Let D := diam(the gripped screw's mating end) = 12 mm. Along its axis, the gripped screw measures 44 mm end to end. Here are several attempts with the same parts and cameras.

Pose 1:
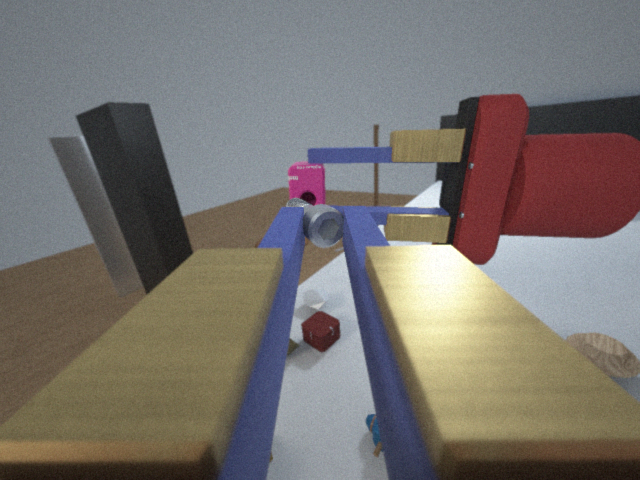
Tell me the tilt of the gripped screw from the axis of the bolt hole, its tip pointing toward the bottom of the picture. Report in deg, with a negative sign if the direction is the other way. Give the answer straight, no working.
0
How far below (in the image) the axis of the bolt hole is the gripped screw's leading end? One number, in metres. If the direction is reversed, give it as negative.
-0.0050
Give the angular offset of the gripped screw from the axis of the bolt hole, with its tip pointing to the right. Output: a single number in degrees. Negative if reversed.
-25

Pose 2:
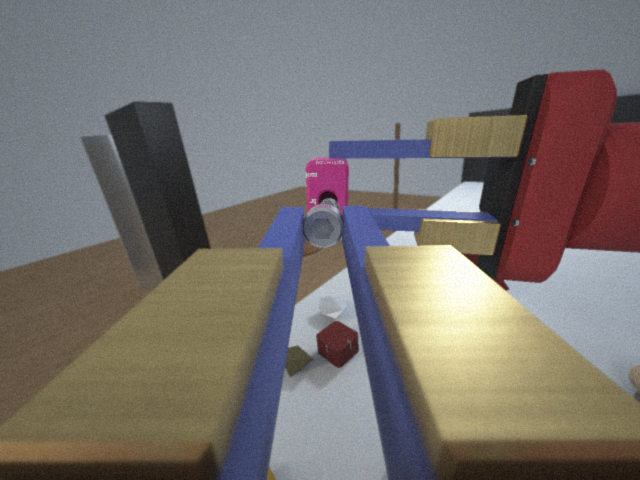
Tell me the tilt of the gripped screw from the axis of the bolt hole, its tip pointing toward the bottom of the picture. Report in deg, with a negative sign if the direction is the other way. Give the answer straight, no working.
2
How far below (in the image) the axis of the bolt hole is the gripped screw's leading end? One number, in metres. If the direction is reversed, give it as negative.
0.0013
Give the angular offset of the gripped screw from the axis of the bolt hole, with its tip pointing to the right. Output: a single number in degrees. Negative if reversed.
1

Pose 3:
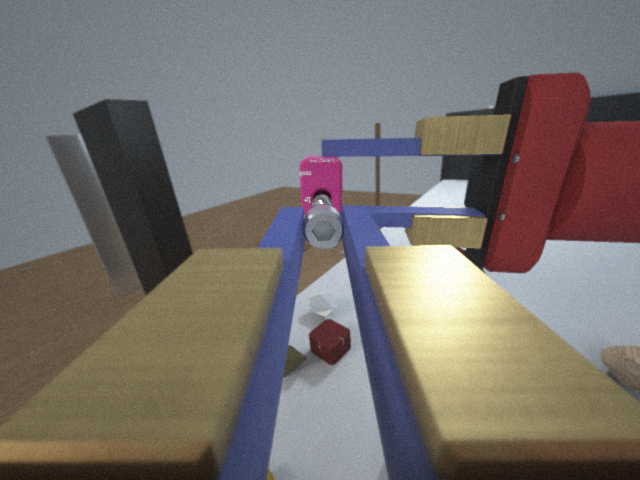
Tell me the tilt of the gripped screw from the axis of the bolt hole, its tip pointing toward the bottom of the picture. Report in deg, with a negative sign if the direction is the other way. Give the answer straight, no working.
-2
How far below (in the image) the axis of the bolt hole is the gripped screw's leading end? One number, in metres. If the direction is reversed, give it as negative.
0.0000
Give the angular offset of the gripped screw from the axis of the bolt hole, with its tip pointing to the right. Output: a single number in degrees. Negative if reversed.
-1

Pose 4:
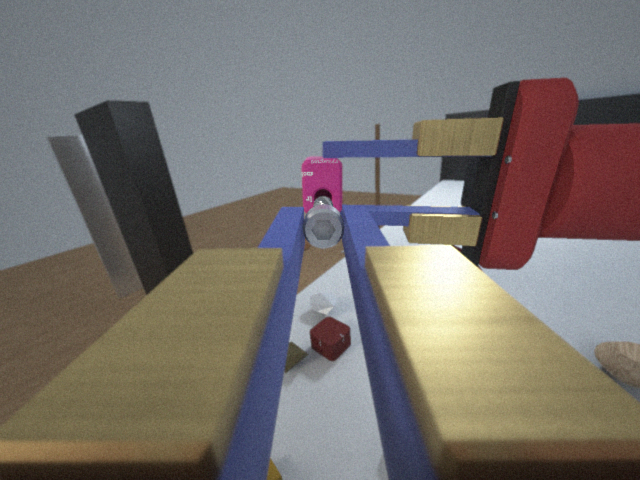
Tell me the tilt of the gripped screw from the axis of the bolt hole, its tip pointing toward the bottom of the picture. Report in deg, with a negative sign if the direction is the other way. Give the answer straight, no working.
0
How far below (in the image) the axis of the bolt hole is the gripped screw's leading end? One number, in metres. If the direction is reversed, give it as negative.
0.0000
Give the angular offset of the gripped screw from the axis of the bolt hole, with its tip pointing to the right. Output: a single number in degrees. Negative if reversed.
0
